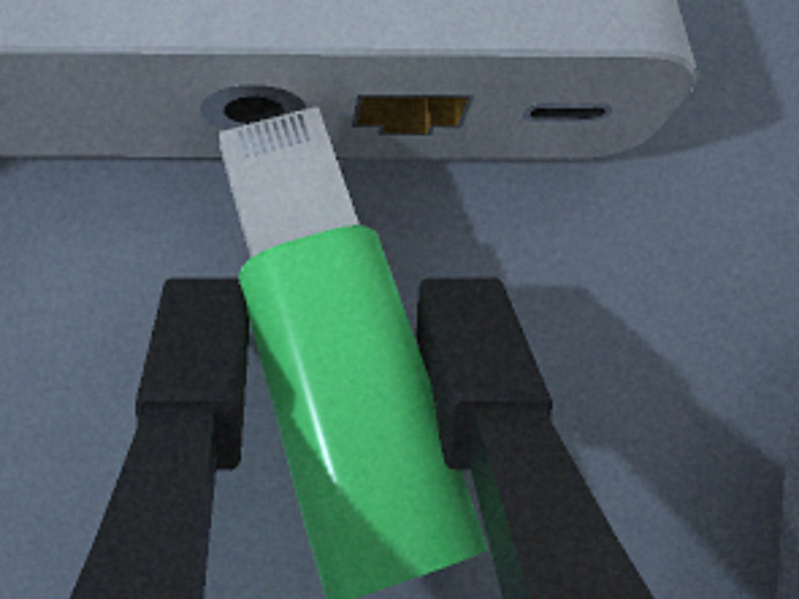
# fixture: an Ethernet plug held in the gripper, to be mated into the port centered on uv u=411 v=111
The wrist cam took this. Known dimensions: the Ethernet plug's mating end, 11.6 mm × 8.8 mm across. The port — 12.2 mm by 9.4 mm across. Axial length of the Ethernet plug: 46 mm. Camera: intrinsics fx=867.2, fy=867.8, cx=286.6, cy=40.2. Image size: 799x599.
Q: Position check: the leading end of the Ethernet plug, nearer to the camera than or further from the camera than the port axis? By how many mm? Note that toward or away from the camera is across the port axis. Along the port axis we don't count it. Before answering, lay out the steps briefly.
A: Tip at (268, 130), port at (411, 111)
Gap along the axis ≈ 2.7 mm
Pushed straight in, it lands at (269, 110)
Its miss has a component of 6.0 px nearer to the camera
Scale that way ≈ 3.93 px/mm
Offset = 6.0 / 3.93 = 1.5 mm
=> Nearer, 1.5 mm
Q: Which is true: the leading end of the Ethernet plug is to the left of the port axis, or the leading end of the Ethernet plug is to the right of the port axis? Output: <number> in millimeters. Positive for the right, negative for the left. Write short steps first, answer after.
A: Tip at (268, 130), port at (411, 111)
Gap along the axis ≈ 2.7 mm
Pushed straight in, it lands at (269, 110)
Its miss has a component of 141.8 px to the left
Scale that way ≈ 8.52 px/mm
Offset = 141.8 / 8.52 = 16.6 mm
=> -16.6
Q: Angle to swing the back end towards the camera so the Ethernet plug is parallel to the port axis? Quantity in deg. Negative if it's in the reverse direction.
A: 2
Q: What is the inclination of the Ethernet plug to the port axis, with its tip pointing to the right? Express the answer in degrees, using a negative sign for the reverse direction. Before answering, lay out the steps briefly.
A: Tip at (268, 130)
30 mm back along its center line: (351, 396)
If it were straight, that would be at (265, 408)
The difference has a component of 86.1 px to the right
At about 10.2 px/mm, that's 86.1 / 10.2 = 8.4 mm
Its back end leans asin(8.4 / 30) = 16° that way, so its tip points to the left
=> -16
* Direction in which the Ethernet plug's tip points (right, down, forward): [-0.28, -0.82, 0.49]
